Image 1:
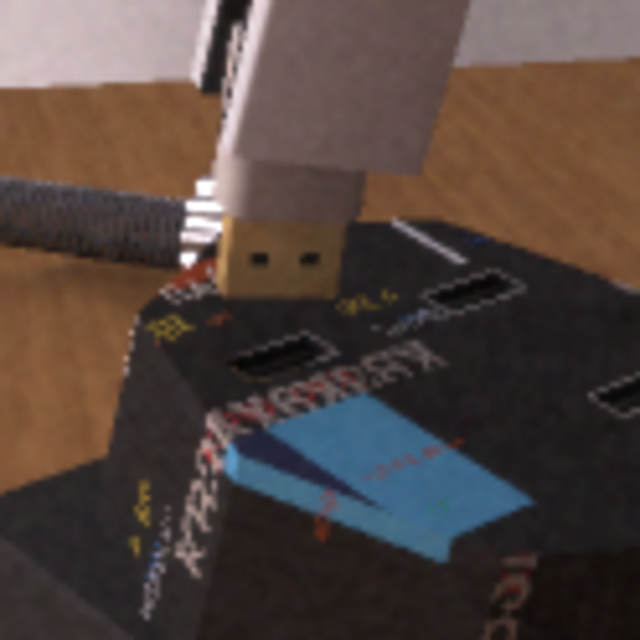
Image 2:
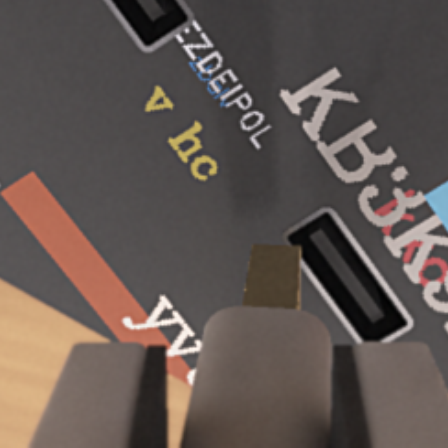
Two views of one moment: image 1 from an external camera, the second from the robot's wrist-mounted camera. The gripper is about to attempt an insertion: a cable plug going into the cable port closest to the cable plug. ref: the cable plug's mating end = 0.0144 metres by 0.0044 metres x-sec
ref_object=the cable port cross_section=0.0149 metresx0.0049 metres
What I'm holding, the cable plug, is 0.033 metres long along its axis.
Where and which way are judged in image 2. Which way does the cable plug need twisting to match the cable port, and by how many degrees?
Counterclockwise, 34°
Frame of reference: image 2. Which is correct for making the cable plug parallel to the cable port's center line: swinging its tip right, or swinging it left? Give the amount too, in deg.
left, 6°
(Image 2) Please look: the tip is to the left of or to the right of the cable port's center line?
left
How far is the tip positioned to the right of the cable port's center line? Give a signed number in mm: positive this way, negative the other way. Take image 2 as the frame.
-7.2
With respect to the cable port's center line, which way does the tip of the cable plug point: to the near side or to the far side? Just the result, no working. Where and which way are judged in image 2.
near side
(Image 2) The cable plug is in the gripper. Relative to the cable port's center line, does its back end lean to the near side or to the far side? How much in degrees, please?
far side, 3°
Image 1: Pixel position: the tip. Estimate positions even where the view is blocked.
[275, 291]
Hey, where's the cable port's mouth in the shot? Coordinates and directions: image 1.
[280, 357]
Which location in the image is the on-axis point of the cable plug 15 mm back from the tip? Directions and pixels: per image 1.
[289, 178]
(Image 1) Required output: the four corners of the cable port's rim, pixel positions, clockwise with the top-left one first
[224, 361], [306, 334], [335, 352], [253, 381]
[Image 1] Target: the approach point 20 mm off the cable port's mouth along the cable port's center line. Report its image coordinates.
[314, 212]
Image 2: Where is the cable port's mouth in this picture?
[348, 280]
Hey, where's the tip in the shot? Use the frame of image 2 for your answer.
[275, 311]
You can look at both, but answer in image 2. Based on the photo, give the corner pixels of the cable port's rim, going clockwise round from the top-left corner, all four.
[285, 236], [327, 210], [409, 324], [367, 348]
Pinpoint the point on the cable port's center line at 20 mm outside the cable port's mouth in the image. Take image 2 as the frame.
[379, 421]
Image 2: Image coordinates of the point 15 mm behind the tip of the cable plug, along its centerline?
[263, 434]
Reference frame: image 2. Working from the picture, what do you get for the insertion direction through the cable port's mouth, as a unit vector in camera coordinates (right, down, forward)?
[-0.01, -0.23, 0.97]
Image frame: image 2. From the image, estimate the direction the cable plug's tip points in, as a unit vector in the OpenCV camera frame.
[0.09, -0.29, 0.95]
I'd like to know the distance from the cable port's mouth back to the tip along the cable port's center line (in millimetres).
5.1 mm
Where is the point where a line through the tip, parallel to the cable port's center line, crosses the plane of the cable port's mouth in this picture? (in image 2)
[274, 282]
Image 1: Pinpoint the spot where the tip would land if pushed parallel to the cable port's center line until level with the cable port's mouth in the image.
[266, 327]
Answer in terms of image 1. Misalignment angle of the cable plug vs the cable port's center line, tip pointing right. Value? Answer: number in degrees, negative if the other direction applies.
5
